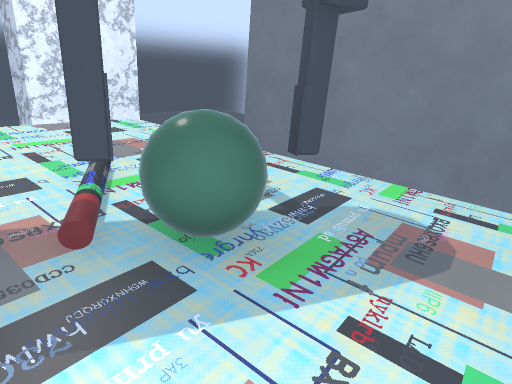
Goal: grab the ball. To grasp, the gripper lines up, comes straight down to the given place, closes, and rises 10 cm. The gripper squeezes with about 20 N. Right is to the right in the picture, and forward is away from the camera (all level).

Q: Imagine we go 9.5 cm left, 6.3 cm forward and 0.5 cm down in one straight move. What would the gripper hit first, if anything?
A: The ball
